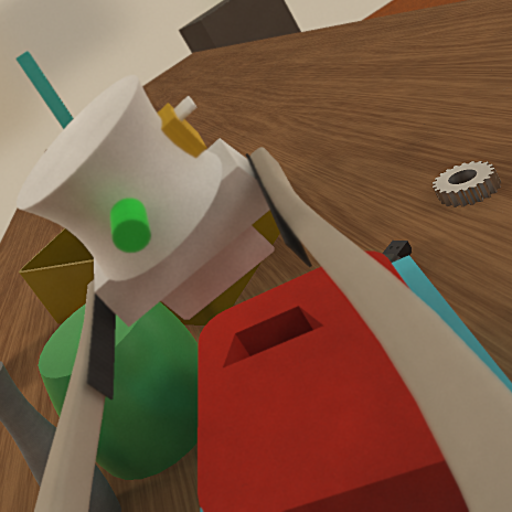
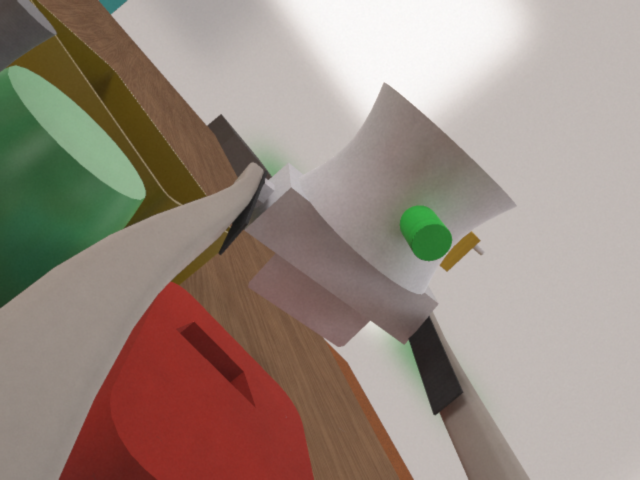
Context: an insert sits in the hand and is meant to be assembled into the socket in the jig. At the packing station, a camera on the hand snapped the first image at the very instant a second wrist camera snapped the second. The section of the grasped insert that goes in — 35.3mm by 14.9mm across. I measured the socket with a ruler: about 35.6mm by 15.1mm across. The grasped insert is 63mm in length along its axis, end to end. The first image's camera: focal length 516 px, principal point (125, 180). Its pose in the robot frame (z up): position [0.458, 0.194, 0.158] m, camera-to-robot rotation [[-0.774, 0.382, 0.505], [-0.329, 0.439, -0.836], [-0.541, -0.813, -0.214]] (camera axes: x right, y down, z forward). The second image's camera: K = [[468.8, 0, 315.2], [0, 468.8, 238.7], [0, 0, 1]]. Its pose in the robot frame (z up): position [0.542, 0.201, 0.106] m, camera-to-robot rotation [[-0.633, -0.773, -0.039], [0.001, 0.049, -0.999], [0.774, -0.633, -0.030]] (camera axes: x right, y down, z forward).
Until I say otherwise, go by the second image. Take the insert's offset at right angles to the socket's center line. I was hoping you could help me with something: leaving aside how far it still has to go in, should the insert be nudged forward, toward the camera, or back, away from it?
back
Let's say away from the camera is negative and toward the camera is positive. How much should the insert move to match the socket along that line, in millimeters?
-5 mm
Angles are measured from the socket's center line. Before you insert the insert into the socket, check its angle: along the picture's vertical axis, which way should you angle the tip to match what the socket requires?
Up
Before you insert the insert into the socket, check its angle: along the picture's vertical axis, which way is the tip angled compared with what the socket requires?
Down
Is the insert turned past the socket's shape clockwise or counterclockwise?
counterclockwise
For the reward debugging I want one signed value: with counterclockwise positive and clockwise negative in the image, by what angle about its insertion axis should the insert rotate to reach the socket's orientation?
-6.0°
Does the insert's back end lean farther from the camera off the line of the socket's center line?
no
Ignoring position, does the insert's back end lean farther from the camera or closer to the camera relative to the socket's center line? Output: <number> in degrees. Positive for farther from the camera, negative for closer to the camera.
-14.8
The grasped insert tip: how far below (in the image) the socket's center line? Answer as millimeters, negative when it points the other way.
2
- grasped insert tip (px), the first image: (224, 272)
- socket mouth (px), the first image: (268, 333)
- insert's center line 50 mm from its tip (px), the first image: (109, 171)
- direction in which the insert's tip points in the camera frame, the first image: [0.71, 0.62, 0.34]
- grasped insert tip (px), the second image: (293, 304)
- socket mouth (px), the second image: (218, 358)
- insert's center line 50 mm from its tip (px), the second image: (413, 181)
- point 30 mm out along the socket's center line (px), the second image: (292, 297)
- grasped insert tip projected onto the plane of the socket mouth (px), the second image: (217, 366)
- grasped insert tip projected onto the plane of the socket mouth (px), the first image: (270, 343)
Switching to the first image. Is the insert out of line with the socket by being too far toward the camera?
Yes
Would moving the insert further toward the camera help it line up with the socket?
No
